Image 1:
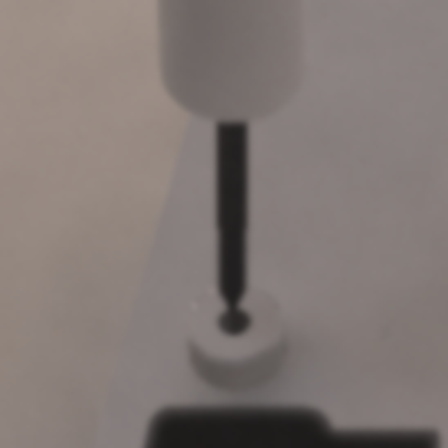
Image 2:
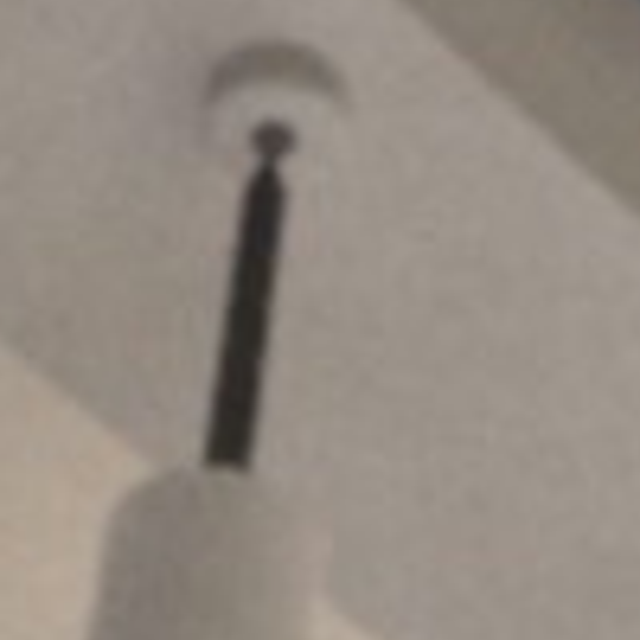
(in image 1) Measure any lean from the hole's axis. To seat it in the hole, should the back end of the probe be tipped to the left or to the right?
left
